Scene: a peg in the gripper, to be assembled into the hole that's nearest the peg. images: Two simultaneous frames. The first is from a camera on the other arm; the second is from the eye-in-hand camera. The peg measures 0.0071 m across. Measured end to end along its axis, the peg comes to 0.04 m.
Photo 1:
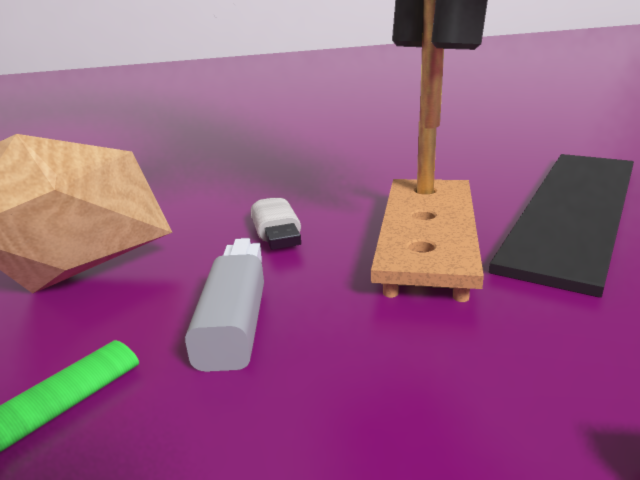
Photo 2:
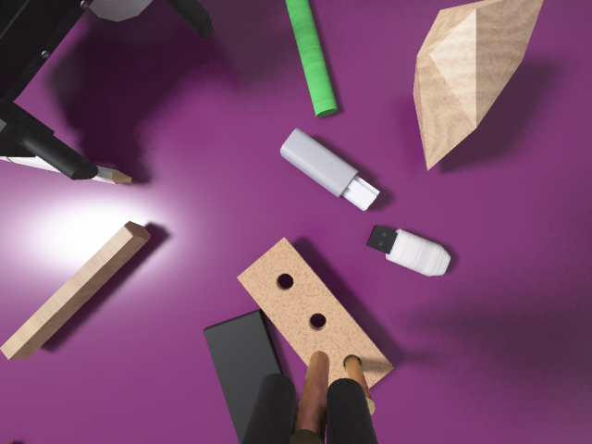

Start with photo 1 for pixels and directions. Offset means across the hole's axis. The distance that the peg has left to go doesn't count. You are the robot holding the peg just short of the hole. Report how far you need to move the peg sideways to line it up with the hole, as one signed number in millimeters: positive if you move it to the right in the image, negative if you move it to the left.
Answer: -1.0 mm
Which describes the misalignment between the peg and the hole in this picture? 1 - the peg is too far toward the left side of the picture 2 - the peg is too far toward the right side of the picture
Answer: 2
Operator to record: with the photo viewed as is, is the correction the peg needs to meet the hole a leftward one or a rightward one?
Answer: Leftward
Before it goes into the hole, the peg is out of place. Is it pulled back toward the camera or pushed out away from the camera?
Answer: Pushed out
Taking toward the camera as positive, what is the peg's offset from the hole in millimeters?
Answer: -1.1 mm
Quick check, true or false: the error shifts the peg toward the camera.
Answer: False
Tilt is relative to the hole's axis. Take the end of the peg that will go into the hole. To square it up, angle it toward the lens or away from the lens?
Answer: Toward the lens
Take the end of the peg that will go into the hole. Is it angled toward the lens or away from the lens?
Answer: Away from the lens
